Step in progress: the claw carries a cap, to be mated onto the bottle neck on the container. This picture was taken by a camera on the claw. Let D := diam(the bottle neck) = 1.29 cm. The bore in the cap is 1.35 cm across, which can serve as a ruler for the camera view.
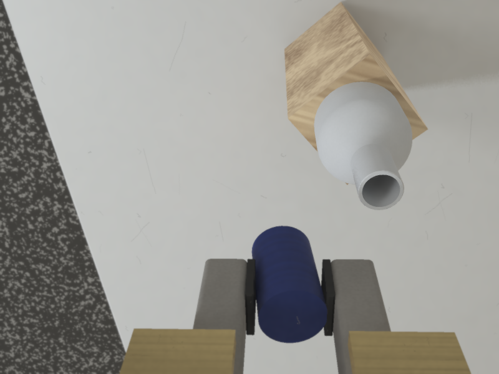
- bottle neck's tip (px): (381, 191)
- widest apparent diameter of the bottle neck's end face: 47 px
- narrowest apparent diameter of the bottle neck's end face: 39 px
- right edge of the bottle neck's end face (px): (404, 187)
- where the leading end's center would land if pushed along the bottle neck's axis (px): (280, 227)
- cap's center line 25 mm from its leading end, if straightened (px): (282, 312)

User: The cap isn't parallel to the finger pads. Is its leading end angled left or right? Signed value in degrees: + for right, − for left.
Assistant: -5

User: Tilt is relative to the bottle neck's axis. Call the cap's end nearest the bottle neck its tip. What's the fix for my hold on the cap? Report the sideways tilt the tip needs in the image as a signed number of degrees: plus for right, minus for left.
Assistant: 5°

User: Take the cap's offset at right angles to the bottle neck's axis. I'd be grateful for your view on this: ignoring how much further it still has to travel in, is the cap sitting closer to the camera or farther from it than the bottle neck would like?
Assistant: farther

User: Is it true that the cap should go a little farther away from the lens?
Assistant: No
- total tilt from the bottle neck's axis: 5°
